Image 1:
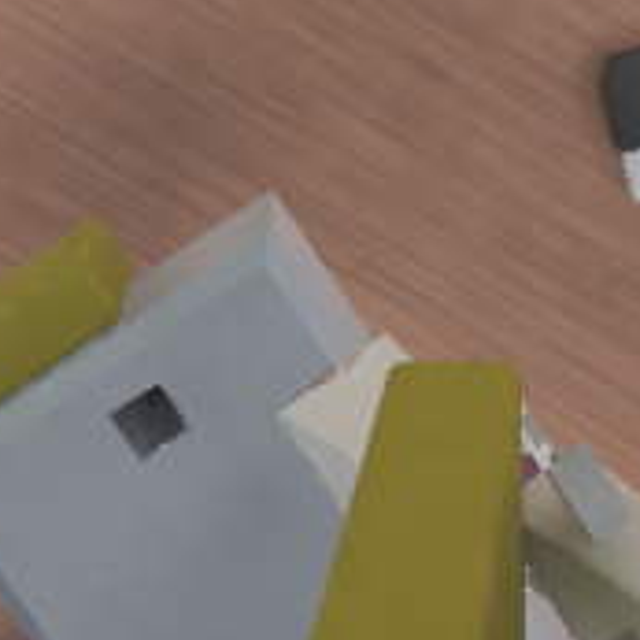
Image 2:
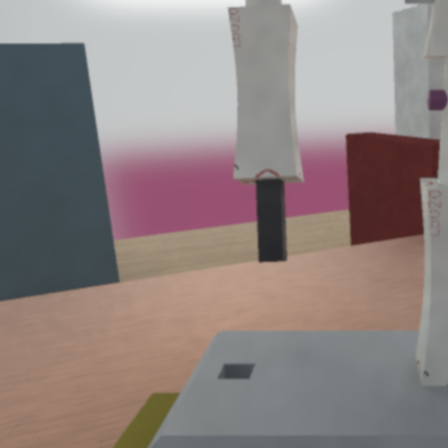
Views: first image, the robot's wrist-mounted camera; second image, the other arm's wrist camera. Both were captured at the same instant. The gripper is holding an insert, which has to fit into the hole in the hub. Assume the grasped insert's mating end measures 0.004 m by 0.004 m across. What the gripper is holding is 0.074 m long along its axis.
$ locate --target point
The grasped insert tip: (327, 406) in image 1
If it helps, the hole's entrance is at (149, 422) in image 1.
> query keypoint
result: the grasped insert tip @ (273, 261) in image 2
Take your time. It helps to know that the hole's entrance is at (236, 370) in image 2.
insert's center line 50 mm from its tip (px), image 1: (554, 542)
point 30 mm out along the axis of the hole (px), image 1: (114, 586)
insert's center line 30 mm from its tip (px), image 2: (266, 76)
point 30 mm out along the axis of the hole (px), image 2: (224, 158)
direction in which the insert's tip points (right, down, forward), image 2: [0.04, 1.00, -0.03]
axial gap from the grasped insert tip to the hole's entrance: 11.9 mm
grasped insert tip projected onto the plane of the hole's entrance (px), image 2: (275, 330)
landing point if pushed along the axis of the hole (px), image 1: (324, 356)
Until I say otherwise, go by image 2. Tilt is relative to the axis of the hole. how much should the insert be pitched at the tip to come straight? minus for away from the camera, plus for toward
-15.8°
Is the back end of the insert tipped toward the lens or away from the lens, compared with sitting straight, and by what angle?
Away from the lens, 15.8°
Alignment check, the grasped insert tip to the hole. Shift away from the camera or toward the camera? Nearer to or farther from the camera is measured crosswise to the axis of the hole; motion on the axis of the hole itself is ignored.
toward
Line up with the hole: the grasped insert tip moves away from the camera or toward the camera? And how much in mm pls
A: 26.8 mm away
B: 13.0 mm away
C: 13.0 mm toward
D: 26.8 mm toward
C
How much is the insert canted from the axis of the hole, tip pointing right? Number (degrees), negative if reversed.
-0.6
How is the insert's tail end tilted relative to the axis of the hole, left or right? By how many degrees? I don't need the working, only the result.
right, 0.6°
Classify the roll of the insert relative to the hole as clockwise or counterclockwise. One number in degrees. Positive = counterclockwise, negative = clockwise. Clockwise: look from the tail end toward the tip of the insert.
-1.2
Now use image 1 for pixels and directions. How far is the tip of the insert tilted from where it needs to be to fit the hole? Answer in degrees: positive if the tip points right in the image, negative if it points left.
-10.9°
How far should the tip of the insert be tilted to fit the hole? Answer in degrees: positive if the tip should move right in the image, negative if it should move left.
+10.9°
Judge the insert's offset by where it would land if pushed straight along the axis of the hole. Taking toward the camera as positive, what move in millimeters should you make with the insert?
-5.6 mm
